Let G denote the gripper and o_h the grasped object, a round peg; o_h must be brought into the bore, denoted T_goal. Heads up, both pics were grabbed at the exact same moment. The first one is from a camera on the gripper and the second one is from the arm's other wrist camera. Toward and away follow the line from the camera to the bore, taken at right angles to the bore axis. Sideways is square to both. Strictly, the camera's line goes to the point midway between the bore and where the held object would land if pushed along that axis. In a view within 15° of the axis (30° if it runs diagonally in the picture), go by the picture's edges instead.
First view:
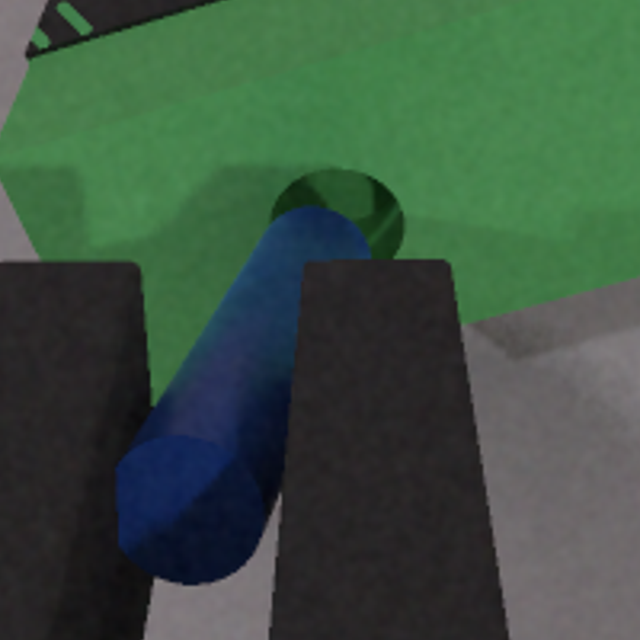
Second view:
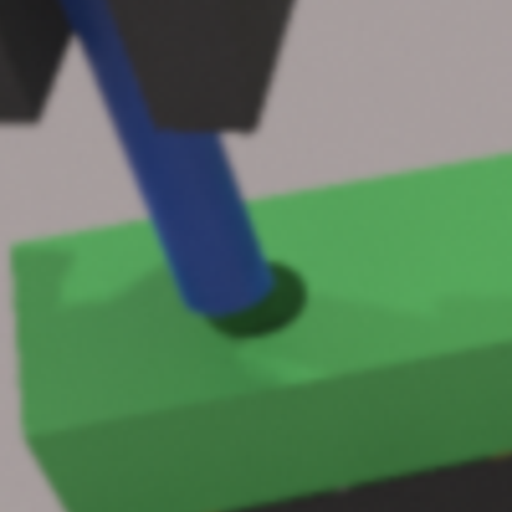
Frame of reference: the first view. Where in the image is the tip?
[314, 261]

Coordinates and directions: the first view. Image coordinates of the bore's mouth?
[337, 226]

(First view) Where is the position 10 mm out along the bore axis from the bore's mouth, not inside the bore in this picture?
[332, 311]

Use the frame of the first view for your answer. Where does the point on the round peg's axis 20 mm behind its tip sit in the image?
[251, 382]

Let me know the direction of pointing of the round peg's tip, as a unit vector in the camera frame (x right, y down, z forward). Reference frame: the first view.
[0.12, -0.20, 0.97]

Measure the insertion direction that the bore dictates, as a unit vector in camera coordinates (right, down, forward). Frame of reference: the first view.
[-0.01, -0.43, 0.90]

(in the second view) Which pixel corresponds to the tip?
[228, 289]

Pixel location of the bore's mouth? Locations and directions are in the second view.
[254, 298]

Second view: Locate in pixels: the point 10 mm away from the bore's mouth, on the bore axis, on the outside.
[226, 216]

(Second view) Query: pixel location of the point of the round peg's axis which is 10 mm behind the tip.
[189, 187]

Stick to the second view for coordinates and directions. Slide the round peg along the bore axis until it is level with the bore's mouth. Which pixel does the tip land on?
[235, 308]

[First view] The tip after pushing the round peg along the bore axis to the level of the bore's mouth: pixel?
[316, 241]

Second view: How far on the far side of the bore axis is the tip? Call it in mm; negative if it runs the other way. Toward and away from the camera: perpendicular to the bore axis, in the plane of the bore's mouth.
-0.5

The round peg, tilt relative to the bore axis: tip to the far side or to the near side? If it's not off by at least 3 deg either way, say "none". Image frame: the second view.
near side

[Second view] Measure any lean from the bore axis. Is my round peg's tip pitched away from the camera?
No.

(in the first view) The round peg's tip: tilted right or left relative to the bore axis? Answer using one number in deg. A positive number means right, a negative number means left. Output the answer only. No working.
9
